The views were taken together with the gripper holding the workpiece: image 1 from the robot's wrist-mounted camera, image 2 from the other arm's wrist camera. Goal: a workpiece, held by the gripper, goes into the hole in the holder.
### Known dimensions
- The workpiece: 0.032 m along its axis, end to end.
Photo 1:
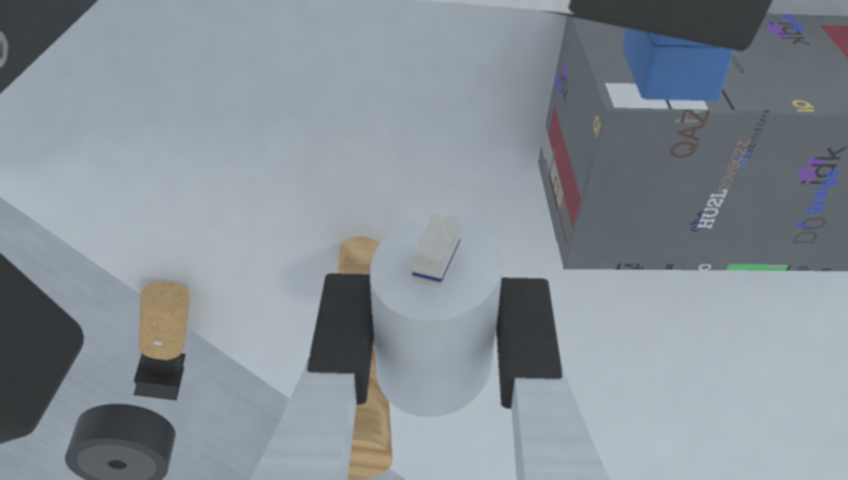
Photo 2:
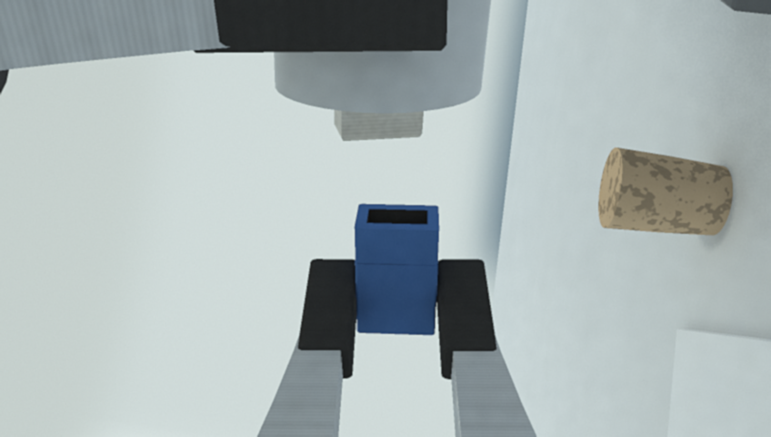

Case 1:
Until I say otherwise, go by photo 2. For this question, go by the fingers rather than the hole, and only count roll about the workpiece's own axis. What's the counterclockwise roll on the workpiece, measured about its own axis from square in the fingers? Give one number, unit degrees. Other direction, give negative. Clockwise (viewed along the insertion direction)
+17.2
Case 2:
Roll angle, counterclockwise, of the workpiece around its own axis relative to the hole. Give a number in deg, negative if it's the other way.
+17.2
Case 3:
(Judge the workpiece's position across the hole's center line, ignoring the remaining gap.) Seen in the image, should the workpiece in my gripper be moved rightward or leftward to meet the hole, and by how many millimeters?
Rightward, 3 mm
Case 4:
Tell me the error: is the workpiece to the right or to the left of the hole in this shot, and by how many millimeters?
To the left, 3 millimeters
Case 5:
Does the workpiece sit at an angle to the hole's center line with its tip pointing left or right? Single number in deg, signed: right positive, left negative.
-2.4
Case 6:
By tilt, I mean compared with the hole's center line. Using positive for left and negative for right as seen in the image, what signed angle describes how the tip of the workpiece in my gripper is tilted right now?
2.4°
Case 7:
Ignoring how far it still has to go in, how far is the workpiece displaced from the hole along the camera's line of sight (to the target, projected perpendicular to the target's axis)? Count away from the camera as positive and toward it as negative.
-31 mm
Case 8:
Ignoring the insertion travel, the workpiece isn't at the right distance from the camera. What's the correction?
Move it farther from the camera.
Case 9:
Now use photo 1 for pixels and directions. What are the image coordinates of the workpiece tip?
(437, 235)
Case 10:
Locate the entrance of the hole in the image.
(667, 72)
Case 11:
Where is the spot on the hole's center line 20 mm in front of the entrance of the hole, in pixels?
(639, 190)
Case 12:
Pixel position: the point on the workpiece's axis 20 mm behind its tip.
(435, 318)
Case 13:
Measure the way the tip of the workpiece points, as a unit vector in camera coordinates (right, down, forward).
[0.00, -0.74, -0.67]
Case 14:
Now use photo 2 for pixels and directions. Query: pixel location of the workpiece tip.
(377, 132)
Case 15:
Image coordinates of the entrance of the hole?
(397, 216)
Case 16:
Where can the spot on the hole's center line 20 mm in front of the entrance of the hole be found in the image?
(398, 115)
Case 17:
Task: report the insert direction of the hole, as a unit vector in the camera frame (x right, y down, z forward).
[0.00, 0.88, 0.47]
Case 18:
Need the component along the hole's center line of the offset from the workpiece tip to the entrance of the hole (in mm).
29
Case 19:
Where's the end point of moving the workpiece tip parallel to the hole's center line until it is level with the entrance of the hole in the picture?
(378, 314)
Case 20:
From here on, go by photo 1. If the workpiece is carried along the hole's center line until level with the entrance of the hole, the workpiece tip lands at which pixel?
(440, 73)
